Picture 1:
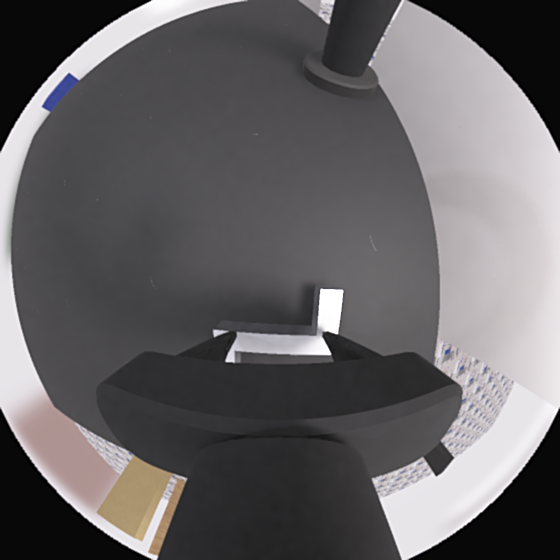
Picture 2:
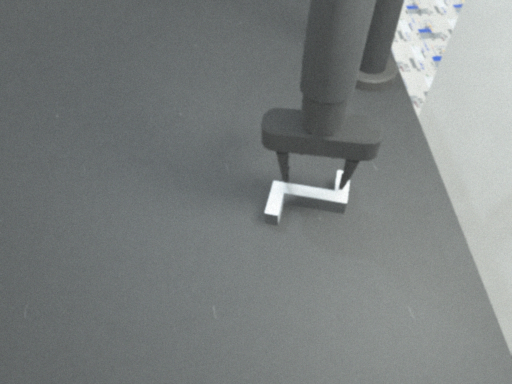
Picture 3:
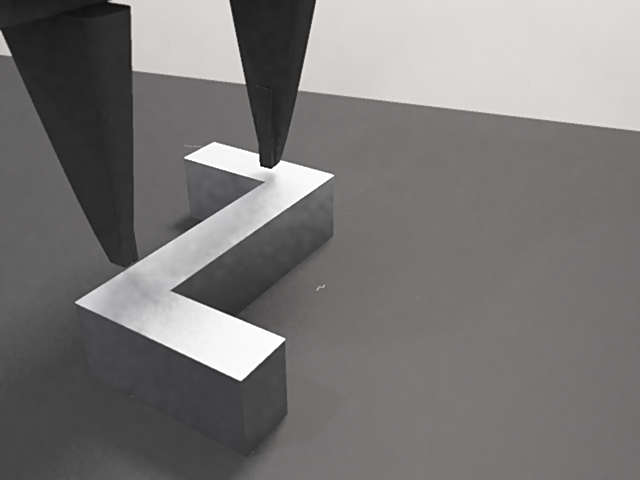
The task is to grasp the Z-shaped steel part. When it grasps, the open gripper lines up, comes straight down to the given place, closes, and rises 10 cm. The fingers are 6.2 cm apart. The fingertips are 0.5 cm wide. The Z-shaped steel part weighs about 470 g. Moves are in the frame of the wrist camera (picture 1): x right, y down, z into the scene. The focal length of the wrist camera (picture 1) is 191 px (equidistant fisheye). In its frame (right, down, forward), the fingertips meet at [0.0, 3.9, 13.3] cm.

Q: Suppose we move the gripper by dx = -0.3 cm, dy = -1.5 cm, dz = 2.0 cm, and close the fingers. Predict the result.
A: A finger hits the Z-shaped steel part on the way in.
